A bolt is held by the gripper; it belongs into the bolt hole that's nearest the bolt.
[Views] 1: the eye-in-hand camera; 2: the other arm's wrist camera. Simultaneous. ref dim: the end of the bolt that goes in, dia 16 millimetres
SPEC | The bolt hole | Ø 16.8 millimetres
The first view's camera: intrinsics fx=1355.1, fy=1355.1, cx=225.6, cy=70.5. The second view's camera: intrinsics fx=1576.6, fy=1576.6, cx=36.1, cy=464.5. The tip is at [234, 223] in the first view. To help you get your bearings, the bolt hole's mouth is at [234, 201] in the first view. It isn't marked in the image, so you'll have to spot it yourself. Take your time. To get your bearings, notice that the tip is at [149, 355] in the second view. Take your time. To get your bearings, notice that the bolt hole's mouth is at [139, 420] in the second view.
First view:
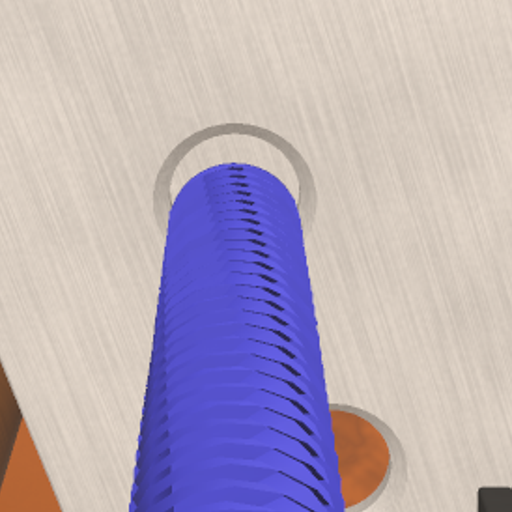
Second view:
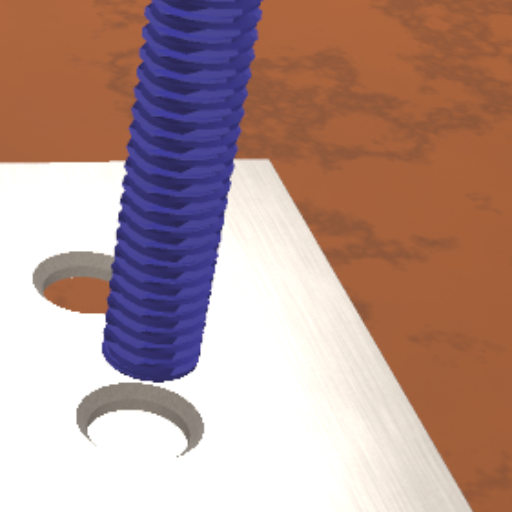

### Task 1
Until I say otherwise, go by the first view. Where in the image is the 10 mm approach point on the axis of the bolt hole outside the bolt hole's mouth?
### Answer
[234, 230]
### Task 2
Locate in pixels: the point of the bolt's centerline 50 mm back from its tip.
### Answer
[236, 432]
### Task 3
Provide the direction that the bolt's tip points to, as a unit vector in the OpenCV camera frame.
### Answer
[0.00, -0.23, 0.97]
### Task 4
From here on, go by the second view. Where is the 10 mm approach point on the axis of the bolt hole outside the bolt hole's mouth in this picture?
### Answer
[147, 370]
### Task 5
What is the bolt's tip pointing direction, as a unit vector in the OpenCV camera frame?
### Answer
[-0.08, 0.78, 0.62]
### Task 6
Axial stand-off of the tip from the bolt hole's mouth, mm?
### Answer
11.7 mm
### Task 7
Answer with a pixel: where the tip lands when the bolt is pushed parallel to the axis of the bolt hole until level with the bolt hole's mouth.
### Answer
[140, 414]
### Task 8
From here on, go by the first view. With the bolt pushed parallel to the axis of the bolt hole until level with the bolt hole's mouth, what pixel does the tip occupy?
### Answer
[234, 190]
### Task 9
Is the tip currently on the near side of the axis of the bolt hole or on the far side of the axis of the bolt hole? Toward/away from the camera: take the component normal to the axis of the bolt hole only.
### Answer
Near side
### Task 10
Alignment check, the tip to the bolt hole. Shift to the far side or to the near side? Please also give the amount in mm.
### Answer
Far side, 1.6 mm
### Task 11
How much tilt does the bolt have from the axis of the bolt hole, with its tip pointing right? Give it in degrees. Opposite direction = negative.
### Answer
-0.2
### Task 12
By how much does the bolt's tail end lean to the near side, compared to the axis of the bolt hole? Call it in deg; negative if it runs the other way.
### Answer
1.2
